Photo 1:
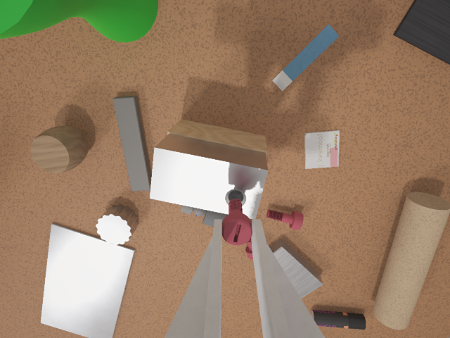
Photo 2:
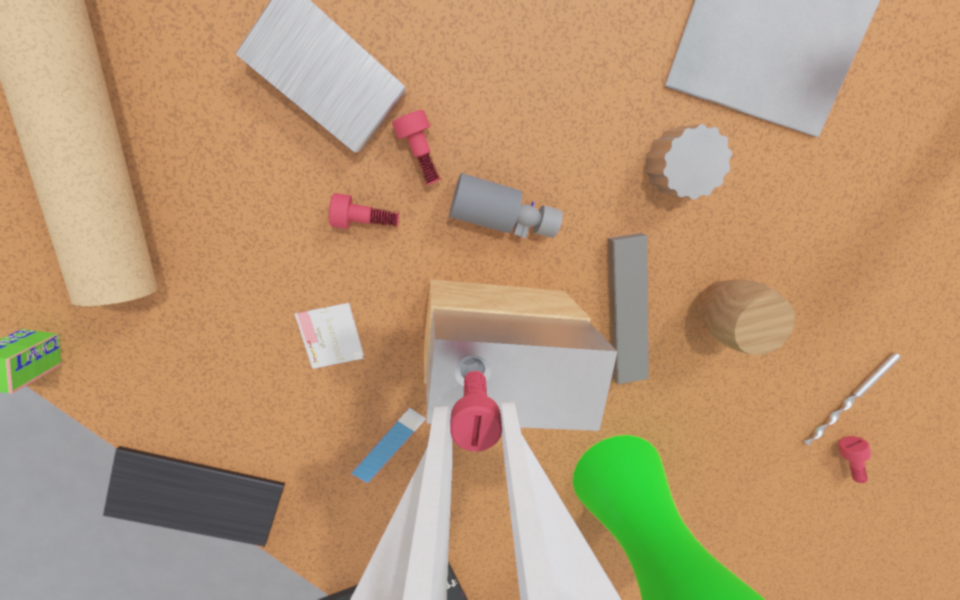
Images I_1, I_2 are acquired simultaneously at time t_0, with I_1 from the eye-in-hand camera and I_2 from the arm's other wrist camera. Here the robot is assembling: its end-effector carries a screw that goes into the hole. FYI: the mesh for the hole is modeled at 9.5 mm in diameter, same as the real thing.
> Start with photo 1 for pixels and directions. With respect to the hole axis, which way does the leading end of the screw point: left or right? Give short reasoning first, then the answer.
Leading end at (235, 204)
20 mm back along its center line: (236, 222)
If it were straight, that would be at (233, 222)
The difference has a component of 3.4 px right
At about 1.91 px/mm, that's 3.4 / 1.91 = 1.8 mm
Its rear end leans asin(1.8 / 20) = 5° that way, so its leading end points left
So: Left
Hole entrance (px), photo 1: (235, 198)
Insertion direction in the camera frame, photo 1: [0.09, -0.37, 0.92]
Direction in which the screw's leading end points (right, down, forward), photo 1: [0.00, -0.37, 0.93]
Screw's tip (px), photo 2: (474, 380)
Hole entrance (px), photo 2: (473, 372)
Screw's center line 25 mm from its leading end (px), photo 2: (475, 421)
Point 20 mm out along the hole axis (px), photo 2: (479, 400)
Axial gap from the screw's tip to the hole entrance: 6.9 mm
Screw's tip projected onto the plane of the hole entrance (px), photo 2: (472, 371)
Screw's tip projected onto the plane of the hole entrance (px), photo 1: (235, 199)
